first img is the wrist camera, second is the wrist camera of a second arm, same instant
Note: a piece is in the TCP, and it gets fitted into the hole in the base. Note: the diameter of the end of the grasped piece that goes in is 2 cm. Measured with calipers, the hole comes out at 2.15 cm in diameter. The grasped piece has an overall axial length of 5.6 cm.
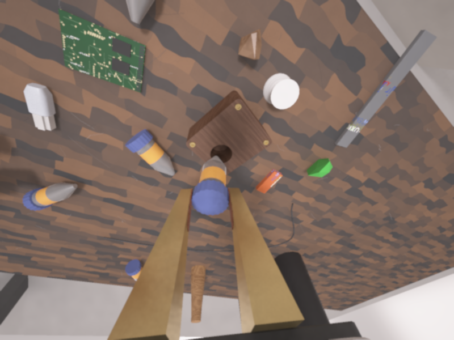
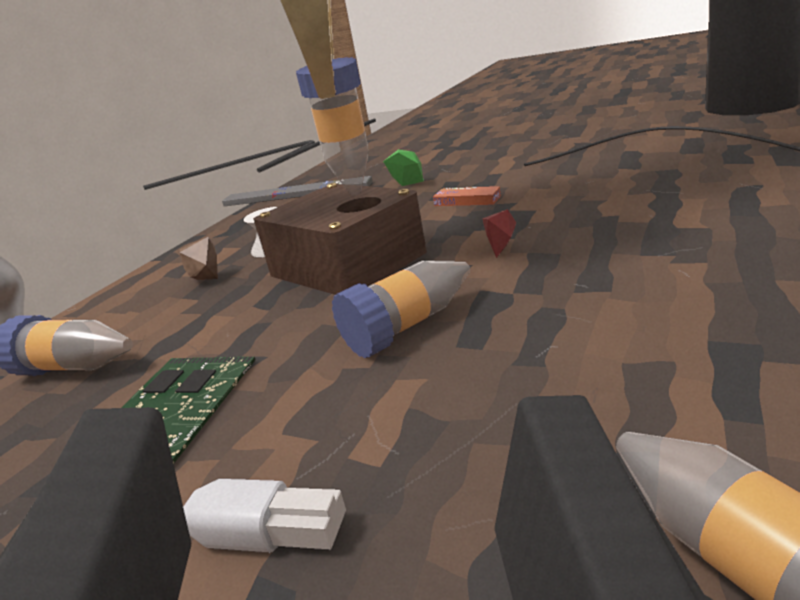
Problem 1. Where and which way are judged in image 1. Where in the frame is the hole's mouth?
(221, 154)

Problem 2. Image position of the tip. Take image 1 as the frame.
(215, 158)

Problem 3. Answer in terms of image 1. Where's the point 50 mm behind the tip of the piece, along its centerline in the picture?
(210, 196)

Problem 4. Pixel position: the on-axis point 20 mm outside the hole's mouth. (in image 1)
(222, 166)

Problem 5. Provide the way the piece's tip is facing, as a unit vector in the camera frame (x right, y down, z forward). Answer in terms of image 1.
[0.01, -0.58, 0.82]

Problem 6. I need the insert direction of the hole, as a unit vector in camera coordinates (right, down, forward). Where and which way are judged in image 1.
[-0.09, -0.58, 0.81]

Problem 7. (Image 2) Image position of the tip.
(355, 193)

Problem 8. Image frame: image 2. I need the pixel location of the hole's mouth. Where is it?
(358, 204)

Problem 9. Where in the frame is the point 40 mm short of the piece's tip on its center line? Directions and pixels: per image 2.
(335, 104)

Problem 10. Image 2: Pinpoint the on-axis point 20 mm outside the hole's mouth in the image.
(349, 162)

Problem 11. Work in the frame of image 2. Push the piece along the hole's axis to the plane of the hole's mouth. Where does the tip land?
(358, 208)

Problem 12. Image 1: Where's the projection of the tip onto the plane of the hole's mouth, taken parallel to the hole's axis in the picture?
(215, 154)

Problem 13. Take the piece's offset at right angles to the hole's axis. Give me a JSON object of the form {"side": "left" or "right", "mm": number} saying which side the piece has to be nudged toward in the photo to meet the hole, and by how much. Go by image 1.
{"side": "right", "mm": 5.4}

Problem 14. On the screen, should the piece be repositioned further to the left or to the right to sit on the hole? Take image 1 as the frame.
It should be repositioned further to the right.

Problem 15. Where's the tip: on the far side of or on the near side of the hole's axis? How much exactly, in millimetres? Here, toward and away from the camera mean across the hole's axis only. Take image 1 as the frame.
Near side, 0.7 mm

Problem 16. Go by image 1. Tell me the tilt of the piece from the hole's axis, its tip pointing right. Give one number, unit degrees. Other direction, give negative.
6

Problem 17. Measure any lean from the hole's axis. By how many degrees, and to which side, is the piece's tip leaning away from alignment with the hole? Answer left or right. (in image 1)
6 degrees, right

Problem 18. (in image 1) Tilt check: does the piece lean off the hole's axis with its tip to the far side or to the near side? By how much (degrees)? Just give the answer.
Far side, 1°
